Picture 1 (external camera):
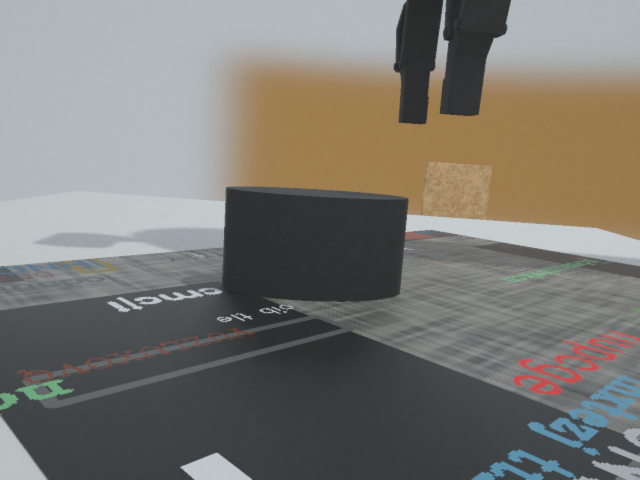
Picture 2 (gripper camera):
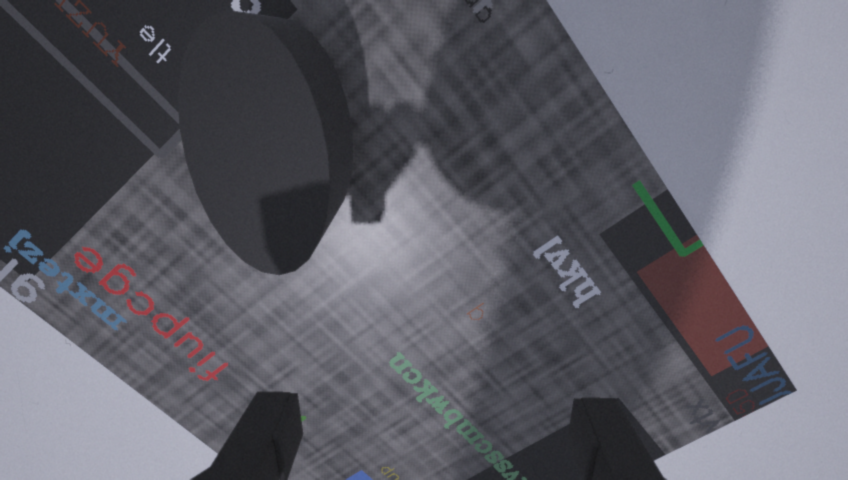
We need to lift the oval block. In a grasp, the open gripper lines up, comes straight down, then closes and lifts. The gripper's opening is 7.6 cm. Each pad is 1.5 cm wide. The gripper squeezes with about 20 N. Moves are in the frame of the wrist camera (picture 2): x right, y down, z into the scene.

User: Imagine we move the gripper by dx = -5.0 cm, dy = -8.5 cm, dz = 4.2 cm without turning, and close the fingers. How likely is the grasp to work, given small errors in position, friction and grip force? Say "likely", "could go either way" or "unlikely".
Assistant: likely
